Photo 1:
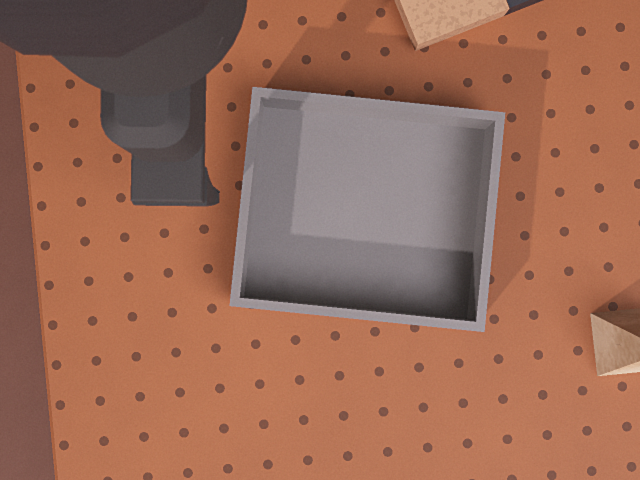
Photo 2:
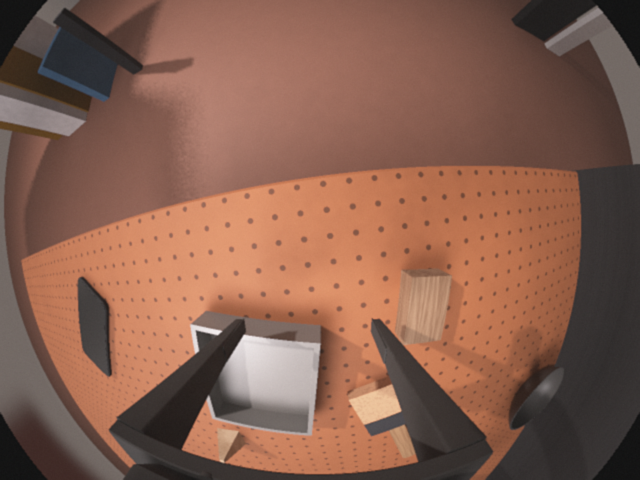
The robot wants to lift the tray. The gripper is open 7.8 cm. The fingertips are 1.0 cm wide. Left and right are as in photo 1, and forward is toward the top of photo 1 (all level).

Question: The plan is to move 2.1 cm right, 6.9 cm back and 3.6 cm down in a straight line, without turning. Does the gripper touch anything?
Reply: Yes.
